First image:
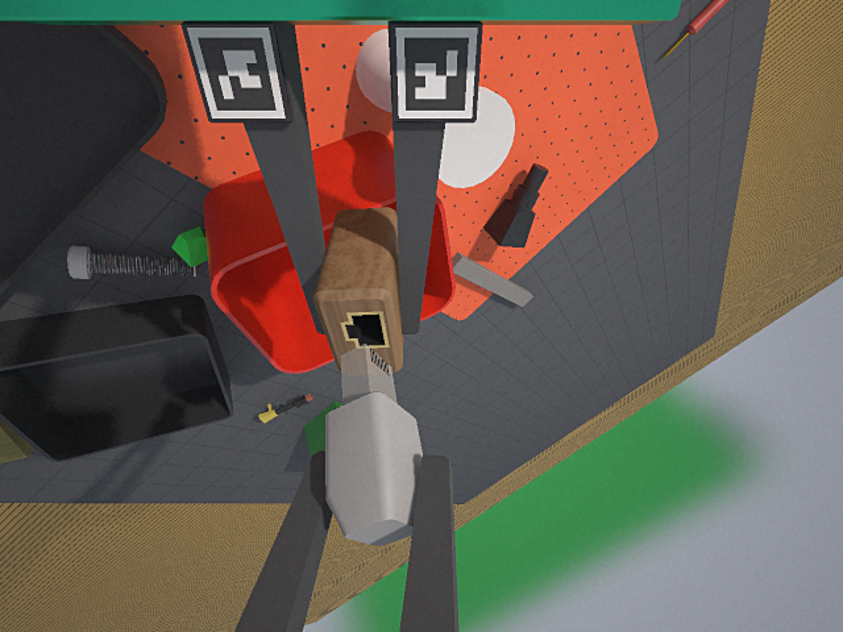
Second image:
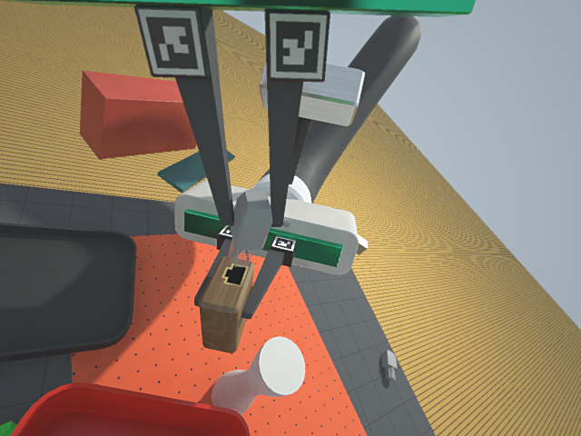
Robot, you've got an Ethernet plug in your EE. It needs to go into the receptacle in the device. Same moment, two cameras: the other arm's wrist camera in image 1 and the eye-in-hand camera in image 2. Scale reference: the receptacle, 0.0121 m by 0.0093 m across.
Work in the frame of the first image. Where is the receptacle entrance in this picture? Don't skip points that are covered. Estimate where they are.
[368, 330]
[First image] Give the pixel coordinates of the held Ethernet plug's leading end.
[366, 360]
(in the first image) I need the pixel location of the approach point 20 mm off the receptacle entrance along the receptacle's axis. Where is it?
[361, 397]
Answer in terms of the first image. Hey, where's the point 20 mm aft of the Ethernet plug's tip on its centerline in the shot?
[374, 438]
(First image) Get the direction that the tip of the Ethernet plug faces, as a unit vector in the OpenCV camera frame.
[-0.18, -0.71, 0.69]
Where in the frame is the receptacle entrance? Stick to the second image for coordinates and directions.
[236, 274]
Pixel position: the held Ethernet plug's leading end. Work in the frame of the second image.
[239, 258]
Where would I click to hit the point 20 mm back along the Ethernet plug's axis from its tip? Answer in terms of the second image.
[248, 229]
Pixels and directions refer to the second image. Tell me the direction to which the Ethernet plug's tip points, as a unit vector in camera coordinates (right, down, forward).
[-0.32, 0.74, 0.59]
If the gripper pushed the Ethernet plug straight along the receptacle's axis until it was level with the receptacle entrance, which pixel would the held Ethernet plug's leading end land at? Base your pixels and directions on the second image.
[239, 272]
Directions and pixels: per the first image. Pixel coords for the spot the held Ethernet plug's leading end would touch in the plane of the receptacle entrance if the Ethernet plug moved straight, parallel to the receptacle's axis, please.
[370, 326]
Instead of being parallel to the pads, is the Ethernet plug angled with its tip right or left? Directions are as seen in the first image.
Left
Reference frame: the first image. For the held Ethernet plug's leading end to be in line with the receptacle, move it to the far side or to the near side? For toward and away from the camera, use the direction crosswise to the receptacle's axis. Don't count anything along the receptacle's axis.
Far side
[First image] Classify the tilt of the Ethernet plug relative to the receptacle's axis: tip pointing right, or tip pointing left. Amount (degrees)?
10° left
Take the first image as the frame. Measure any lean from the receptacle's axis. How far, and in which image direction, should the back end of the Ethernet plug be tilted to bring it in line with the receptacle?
10° to the left
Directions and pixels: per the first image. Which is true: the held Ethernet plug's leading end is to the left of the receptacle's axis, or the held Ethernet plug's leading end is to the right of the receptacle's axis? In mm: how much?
0 mm
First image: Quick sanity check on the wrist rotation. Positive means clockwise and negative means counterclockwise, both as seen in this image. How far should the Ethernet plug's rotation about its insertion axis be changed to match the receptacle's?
25°
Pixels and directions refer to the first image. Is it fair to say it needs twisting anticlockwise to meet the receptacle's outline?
No
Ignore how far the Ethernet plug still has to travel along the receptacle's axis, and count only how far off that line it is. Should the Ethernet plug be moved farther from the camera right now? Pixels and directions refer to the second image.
No
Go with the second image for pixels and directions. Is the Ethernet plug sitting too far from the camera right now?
Yes
